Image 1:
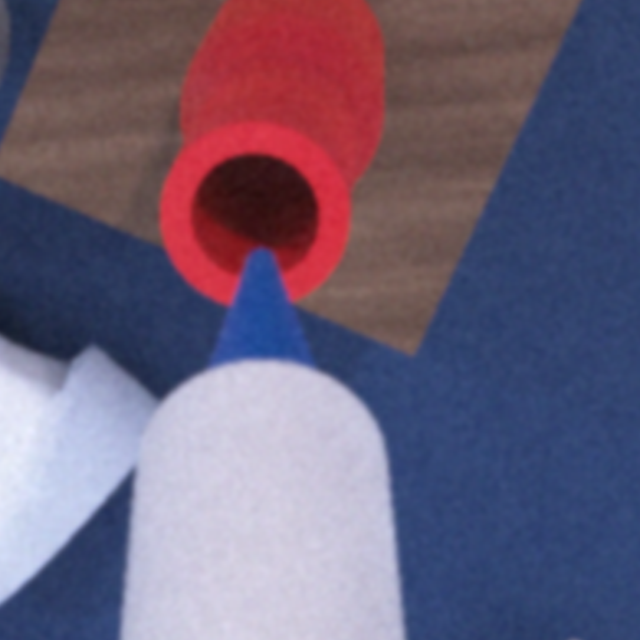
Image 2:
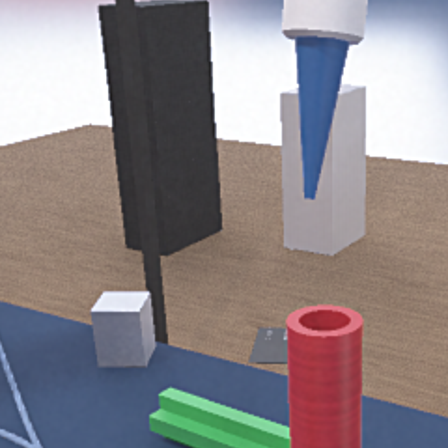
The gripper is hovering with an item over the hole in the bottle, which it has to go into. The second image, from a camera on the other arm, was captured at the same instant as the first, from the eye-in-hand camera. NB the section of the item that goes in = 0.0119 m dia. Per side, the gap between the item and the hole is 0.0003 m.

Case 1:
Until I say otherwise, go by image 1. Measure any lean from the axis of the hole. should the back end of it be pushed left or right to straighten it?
left

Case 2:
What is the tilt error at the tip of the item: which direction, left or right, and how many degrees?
Left, 3°

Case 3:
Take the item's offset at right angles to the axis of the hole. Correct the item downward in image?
Yes

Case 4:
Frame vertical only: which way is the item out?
Toward the top

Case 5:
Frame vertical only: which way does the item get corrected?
Toward the bottom

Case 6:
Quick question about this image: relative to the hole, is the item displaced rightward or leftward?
It's displaced rightward.

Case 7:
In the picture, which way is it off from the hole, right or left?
right

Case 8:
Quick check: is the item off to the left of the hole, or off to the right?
It's off to the right.

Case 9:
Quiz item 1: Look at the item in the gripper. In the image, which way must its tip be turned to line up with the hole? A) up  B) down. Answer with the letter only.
B

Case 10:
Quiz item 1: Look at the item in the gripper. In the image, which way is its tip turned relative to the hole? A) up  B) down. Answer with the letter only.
A
